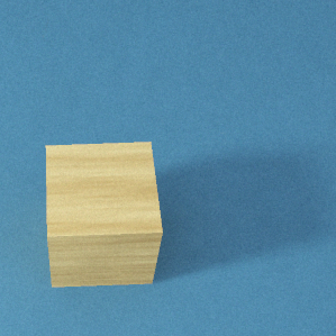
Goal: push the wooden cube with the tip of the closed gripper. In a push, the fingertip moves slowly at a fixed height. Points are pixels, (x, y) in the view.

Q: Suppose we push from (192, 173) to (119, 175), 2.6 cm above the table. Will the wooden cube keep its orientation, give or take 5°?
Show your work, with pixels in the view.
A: In the view, it goes mostly left.
The center of mass is at (100, 216).
The push's line passes above the center of mass.
Pushing left, above the center of mass, turns it counterclockwise.
Answer: No
